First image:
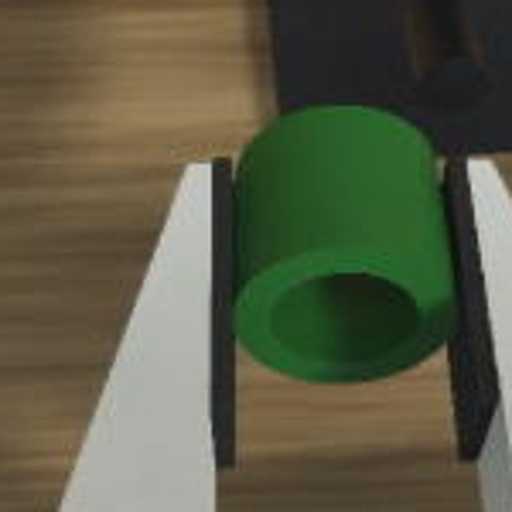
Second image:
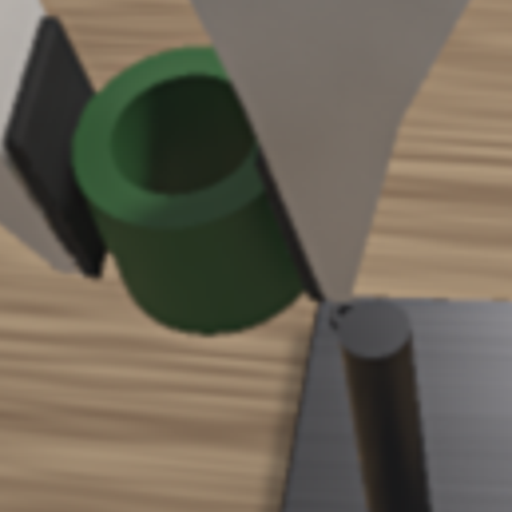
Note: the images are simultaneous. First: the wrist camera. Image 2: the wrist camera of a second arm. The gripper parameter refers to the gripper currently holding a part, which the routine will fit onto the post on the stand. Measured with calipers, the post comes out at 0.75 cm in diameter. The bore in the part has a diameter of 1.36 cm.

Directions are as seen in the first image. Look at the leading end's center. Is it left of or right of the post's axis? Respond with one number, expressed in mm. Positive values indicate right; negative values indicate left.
-13.6
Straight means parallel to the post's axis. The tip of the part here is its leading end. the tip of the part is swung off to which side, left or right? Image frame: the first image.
right
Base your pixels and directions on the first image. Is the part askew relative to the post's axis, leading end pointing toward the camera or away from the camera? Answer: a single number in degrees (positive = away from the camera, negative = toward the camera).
-8.5
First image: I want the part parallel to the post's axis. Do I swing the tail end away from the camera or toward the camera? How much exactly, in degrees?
Toward, 8.5 degrees
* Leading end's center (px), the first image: (336, 177)
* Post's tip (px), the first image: (453, 86)
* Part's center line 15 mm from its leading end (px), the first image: (343, 294)
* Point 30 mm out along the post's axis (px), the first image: (499, 272)
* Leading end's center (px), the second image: (222, 247)
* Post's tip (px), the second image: (374, 328)
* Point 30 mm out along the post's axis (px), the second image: (346, 108)
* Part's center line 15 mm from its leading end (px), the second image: (190, 153)
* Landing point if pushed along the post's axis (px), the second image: (241, 332)
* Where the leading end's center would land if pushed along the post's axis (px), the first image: (329, 106)
